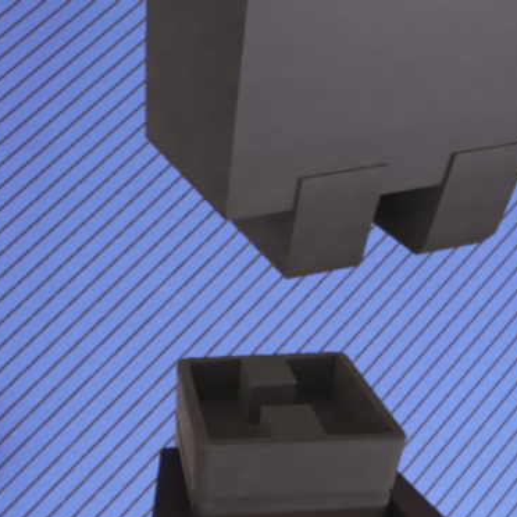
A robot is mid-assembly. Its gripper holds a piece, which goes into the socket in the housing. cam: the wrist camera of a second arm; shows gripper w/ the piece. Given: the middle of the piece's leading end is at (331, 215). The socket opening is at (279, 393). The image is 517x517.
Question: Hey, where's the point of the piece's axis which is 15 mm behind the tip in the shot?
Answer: (363, 74)
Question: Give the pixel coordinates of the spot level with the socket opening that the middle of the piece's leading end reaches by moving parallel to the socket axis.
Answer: (298, 410)
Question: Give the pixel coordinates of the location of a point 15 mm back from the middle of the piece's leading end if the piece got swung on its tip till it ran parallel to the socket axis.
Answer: (355, 70)
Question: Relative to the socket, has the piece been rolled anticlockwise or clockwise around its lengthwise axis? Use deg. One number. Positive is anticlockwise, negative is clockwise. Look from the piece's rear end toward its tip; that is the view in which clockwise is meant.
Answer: +15
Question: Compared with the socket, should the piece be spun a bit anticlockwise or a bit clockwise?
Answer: clockwise
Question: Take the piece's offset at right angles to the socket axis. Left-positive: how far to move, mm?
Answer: 3.2 mm
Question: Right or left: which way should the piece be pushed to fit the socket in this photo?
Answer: It should be pushed to the left.
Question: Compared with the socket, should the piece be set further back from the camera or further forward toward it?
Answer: Further back
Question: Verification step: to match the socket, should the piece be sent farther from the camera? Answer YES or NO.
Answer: YES
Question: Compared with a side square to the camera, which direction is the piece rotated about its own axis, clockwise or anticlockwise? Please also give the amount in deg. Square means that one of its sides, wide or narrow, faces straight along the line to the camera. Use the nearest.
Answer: 35 degrees anticlockwise
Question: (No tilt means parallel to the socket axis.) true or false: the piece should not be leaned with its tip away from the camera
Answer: true
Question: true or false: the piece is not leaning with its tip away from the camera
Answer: false
